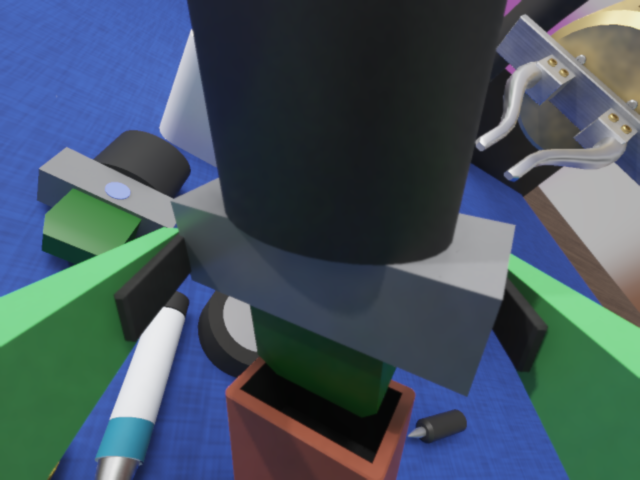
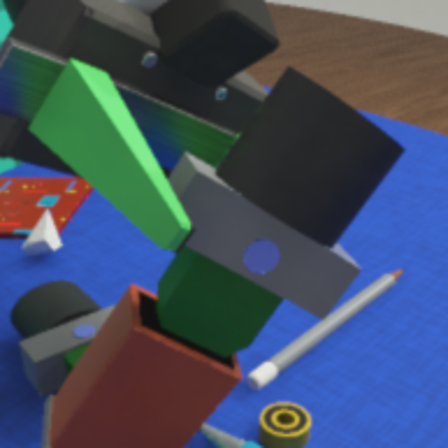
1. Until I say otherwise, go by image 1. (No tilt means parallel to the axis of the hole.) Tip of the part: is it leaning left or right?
Right.

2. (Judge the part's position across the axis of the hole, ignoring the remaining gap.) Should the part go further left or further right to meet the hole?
left

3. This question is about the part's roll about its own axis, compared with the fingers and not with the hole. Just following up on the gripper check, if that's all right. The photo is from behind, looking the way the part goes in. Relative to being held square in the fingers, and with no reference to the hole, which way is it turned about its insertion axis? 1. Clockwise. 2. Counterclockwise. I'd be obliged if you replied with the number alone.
1

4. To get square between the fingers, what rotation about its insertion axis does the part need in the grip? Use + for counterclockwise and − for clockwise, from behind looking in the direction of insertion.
25.9°

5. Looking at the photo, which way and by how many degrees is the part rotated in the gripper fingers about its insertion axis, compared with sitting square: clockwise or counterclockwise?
clockwise, 25.9°

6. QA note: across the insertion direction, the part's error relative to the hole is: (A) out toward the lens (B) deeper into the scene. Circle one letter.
B

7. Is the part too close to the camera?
No.

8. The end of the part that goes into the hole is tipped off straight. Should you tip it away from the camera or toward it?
toward

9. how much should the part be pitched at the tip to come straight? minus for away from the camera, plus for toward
+7.0°
